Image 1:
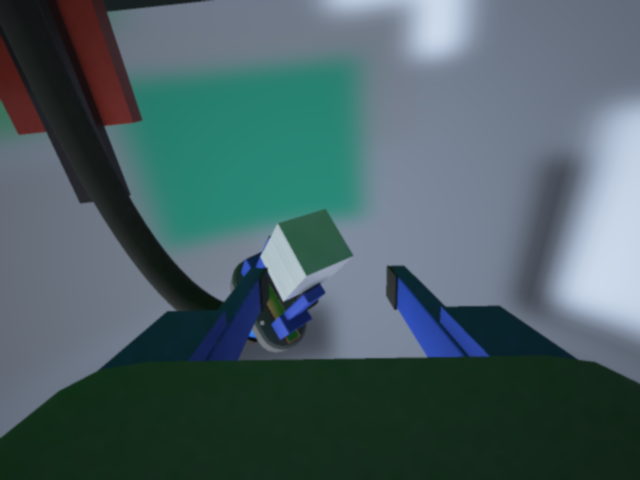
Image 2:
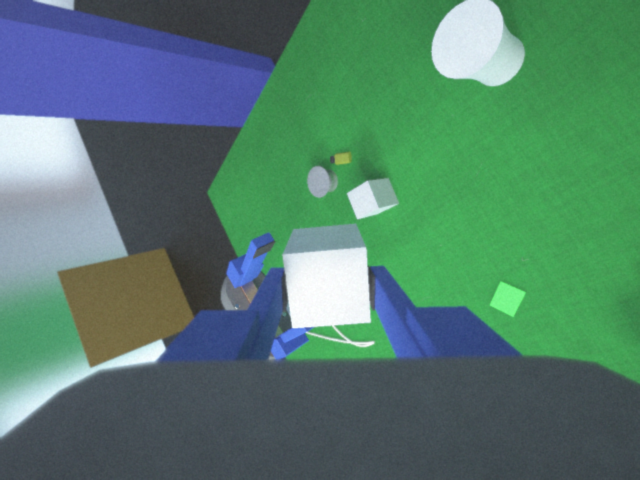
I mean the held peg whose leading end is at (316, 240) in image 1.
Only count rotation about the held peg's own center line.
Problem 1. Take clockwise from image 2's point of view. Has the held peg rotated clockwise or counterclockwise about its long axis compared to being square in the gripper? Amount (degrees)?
4.5° counterclockwise
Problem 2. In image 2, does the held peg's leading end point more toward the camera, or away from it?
Away
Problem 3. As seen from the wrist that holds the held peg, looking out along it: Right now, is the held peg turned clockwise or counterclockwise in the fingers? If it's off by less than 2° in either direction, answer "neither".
Counterclockwise
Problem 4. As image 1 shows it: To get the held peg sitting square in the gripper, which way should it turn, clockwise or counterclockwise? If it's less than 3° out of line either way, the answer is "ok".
Counterclockwise
